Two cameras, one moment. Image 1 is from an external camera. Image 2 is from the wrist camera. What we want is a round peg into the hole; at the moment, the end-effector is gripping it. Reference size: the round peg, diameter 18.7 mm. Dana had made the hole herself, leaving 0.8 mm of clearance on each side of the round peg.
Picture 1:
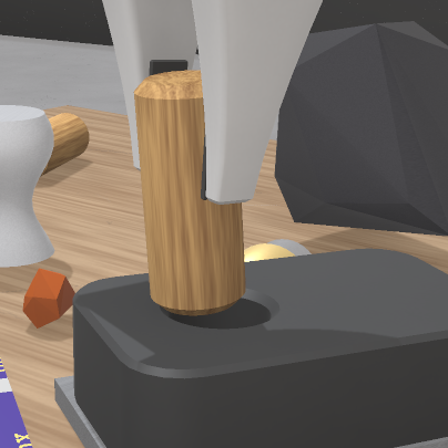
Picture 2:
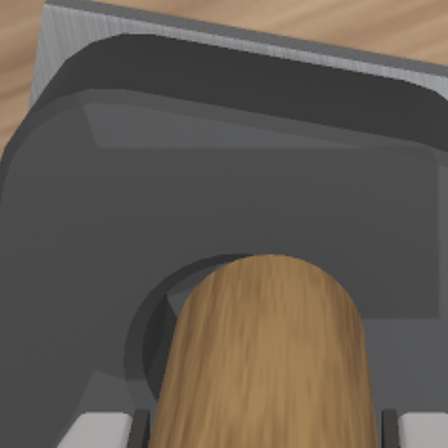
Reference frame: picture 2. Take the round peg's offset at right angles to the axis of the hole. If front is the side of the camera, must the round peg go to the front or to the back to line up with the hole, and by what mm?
To the back, 3 mm.

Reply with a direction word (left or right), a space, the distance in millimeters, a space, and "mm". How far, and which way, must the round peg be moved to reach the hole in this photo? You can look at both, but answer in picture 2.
left 3 mm

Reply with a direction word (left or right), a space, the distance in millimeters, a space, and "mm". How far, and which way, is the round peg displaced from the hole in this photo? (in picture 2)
right 3 mm

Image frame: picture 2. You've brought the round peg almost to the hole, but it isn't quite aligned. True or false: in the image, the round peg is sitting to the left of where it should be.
False

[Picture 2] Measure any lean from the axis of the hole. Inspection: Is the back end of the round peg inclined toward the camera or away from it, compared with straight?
The back end is inclined 5° toward the camera.

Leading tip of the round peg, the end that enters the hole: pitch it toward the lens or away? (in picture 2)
Toward the lens

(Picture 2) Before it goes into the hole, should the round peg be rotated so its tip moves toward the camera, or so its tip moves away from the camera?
It should be rotated so its tip moves toward the camera.
